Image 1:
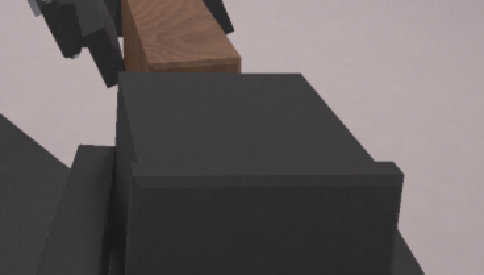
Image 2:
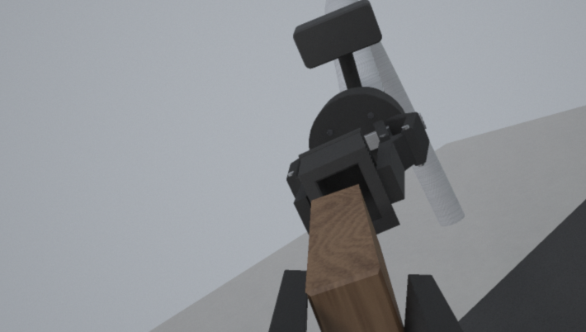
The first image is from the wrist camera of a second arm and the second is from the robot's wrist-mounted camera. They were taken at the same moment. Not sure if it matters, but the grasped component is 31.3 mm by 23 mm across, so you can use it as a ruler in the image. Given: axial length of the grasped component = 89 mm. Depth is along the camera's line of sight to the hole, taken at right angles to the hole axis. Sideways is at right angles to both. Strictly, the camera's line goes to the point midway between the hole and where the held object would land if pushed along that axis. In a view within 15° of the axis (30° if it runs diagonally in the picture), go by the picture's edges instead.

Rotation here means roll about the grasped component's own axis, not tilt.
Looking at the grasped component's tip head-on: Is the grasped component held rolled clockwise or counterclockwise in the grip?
clockwise
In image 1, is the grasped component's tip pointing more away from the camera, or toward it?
toward
